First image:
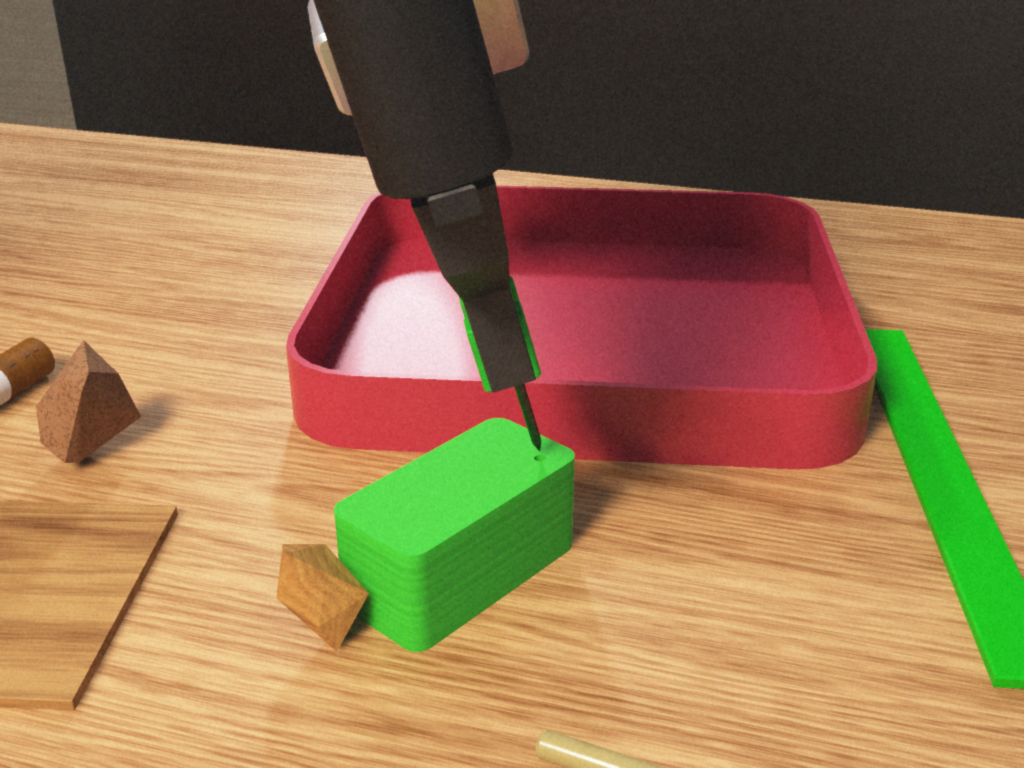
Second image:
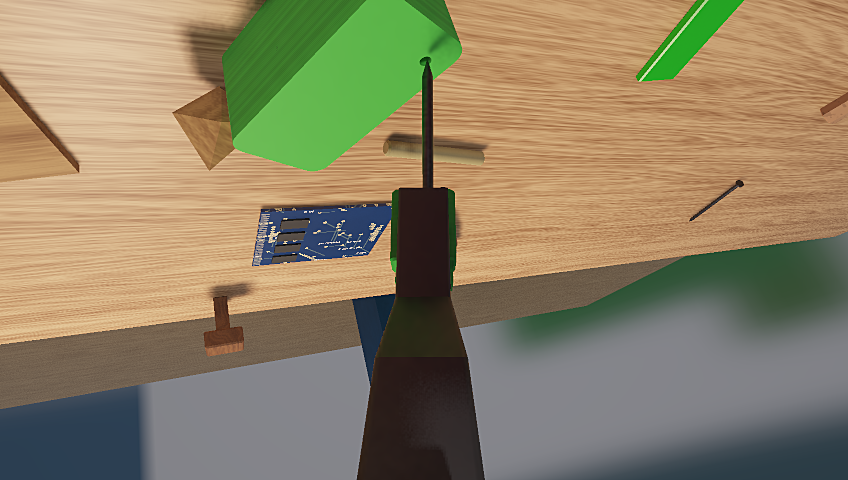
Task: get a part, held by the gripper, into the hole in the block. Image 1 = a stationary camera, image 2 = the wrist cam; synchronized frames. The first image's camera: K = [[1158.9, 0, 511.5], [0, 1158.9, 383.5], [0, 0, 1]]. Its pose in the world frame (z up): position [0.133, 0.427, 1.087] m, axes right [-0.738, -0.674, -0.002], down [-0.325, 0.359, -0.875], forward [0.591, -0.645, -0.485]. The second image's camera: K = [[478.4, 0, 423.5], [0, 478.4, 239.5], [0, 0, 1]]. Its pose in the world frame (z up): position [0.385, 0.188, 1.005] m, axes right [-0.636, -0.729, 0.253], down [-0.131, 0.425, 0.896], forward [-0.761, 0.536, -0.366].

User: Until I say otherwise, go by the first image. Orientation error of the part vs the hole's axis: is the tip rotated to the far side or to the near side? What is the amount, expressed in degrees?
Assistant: Far side, 18.1°
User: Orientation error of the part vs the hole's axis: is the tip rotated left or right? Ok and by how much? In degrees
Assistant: Right, 11.5°
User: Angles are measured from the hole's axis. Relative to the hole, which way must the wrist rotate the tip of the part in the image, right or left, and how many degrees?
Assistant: Left, 11.5 degrees
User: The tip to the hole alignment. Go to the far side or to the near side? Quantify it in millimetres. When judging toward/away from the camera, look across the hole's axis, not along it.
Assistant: Near side, 1.5 mm
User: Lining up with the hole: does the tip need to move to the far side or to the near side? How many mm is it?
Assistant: Near side, 1.5 mm
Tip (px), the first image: (539, 450)
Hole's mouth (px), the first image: (539, 458)
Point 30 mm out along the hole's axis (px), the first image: (541, 357)
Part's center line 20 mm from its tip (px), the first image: (524, 400)
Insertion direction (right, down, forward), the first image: [0.00, 0.87, 0.48]
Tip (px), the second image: (427, 60)
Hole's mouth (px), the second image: (425, 61)
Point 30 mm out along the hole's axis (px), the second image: (459, 163)
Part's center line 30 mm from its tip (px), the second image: (427, 181)
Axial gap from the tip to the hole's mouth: 1.3 mm
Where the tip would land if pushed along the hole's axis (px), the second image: (426, 56)
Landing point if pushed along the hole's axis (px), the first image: (539, 455)
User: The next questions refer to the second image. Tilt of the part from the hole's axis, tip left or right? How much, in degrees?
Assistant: Right, 17.3°
